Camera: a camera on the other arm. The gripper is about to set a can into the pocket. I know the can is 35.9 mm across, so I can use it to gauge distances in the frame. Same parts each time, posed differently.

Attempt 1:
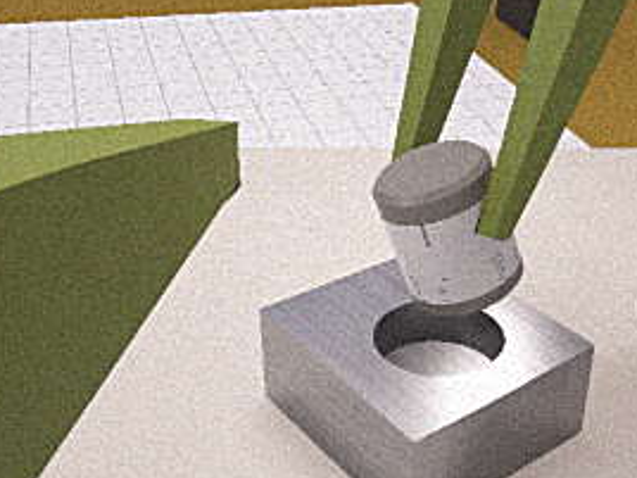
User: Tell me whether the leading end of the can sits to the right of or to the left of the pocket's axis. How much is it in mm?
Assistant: Right, 8.3 mm
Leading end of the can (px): [469, 284]
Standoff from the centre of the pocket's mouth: 11.8 mm

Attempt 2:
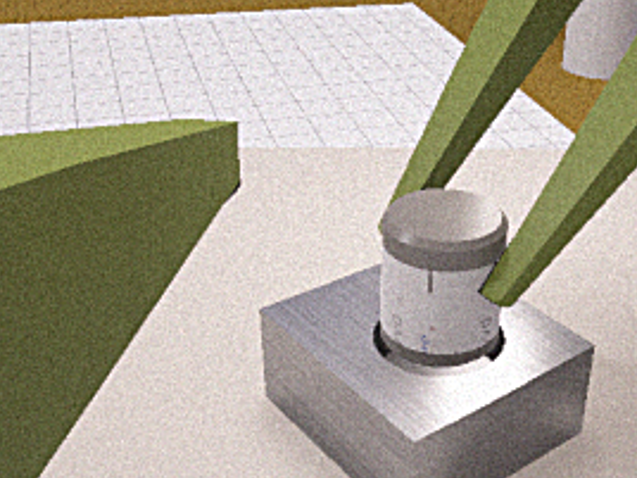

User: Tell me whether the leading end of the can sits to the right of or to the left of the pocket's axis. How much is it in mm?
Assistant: 0.0 mm
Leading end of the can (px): [439, 335]
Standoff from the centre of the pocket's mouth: 0.1 mm

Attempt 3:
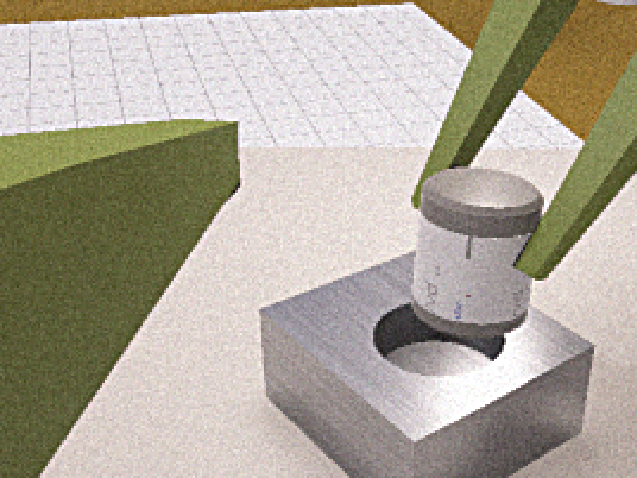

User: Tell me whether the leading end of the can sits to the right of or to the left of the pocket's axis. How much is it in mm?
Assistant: Right, 8.5 mm
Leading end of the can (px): [468, 312]
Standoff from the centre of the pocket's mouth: 3.9 mm

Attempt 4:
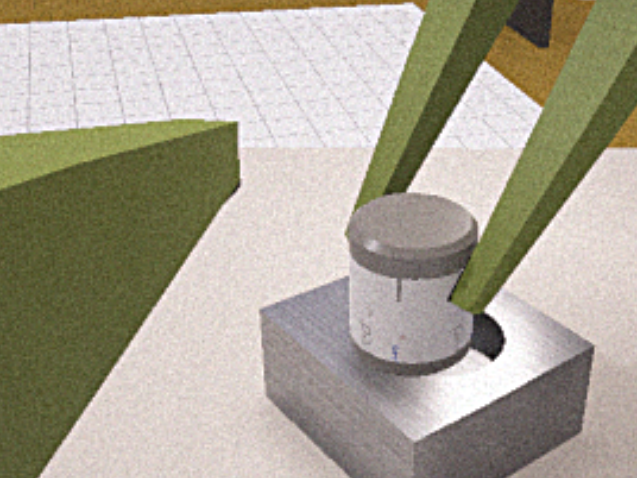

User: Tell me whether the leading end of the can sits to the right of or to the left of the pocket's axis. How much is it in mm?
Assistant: Left, 8.4 mm
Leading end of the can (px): [411, 343]
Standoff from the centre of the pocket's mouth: 1.6 mm

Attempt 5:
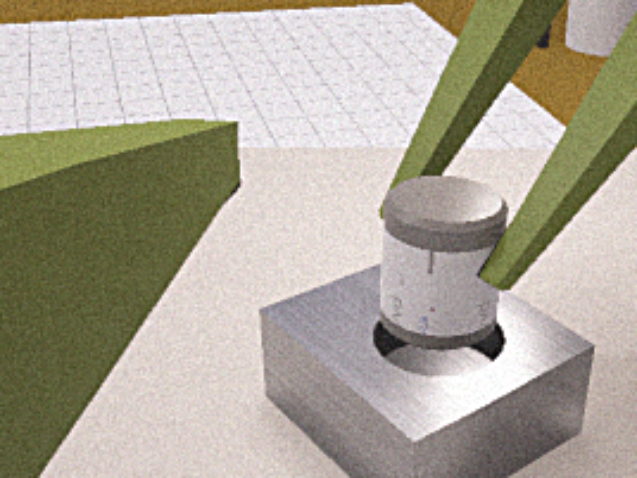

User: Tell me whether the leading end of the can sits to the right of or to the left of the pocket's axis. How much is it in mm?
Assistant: Left, 0.8 mm
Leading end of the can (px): [437, 321]
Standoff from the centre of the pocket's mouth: 1.8 mm

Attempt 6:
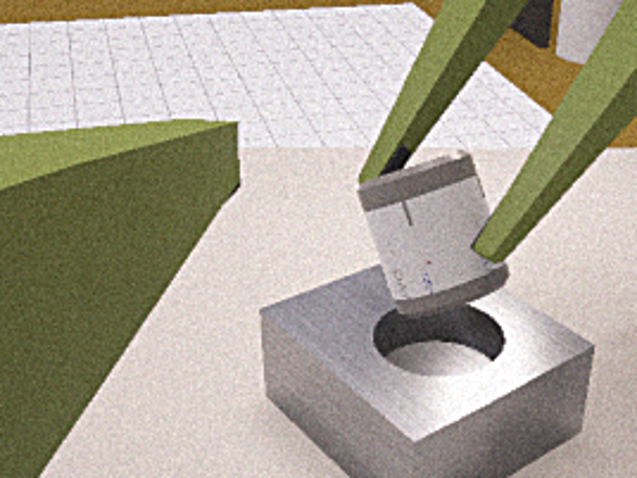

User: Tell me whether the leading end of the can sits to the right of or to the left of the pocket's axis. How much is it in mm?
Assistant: Right, 4.4 mm
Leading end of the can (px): [456, 298]
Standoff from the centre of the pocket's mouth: 11.2 mm

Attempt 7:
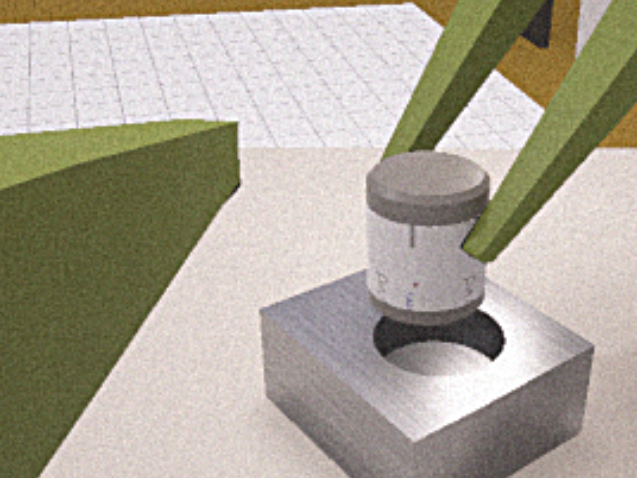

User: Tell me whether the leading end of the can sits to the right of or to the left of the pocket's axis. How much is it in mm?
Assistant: Left, 4.6 mm
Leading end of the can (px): [426, 297]
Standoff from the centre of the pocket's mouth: 8.4 mm

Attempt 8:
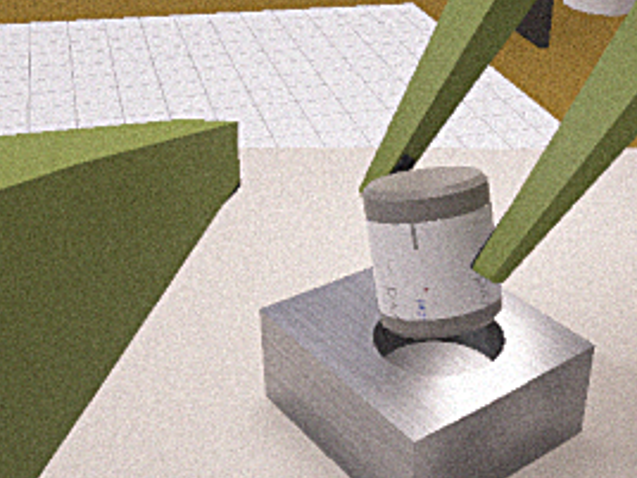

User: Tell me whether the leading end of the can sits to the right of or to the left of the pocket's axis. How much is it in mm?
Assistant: Right, 0.8 mm
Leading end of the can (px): [443, 318]
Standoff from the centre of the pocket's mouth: 10.7 mm
